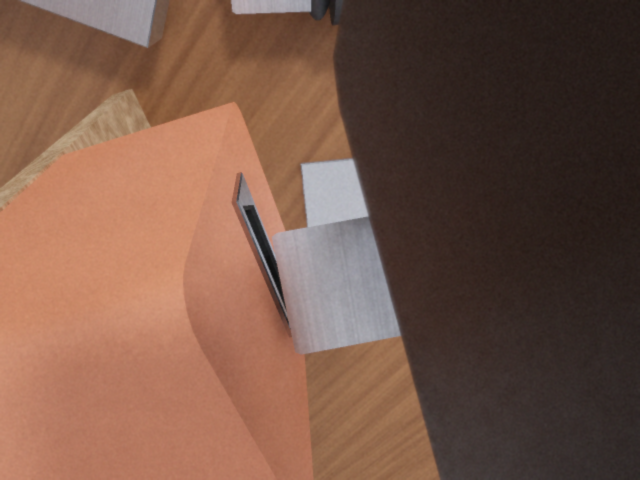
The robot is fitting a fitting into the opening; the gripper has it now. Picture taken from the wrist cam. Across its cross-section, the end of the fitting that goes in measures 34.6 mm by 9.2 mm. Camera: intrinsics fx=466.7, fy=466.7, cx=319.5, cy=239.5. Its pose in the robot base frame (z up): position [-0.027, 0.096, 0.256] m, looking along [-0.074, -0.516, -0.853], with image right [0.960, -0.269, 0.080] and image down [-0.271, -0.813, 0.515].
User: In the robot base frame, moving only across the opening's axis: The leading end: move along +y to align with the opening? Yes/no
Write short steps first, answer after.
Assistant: Move toward the bottom of the picture ≈ -10.3 mm, along [0.00, -0.83, 0.55]
Move to the far side ≈ 4.4 mm, along [0.00, -0.55, -0.83]
y: -10.3 × -0.83 + 4.4 × -0.55 = 6.1 mm
Final answer: Yes
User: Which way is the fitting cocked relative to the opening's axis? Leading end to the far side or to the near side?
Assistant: Near side
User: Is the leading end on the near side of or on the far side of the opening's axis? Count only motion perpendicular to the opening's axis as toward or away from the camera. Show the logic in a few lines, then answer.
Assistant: Leading end at [283, 290], opening at [269, 256]
Gap along the axis ≈ 2.2 mm
Pushed straight in, it lands at [276, 293]
Its miss has a component of 3.0 px to the near side
Scale that way ≈ 0.69 px/mm
Offset = 3.0 / 0.69 = 4.3 mm
Final answer: Near side
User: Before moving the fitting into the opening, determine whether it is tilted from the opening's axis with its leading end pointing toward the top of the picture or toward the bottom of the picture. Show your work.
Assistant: Leading end at [283, 290]
20 mm back along its center line: [356, 277]
If it were straight, that would be at [354, 271]
The difference has a component of 6.6 px toward the bottom of the picture
At about 3.7 px/mm, that's 6.6 / 3.7 = 1.8 mm
Its rear end leans asin(1.8 / 20) = 5° that way, so its leading end points toward the top of the picture
Final answer: Up
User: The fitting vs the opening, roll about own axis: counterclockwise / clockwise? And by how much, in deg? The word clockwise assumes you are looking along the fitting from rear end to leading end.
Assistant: Clockwise, 17 deg
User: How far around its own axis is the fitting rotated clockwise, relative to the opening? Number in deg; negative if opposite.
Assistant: +17
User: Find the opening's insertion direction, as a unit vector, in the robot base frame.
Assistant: [-1.00, 0.00, 0.00]
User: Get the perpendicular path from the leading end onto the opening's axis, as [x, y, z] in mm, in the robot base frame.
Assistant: [0.0, 6.1, -9.3]
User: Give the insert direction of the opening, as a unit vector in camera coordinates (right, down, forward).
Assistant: [-0.96, 0.27, 0.07]
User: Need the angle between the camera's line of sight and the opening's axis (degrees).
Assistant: 79 deg
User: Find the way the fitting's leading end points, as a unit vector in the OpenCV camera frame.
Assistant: [-0.98, 0.18, -0.02]
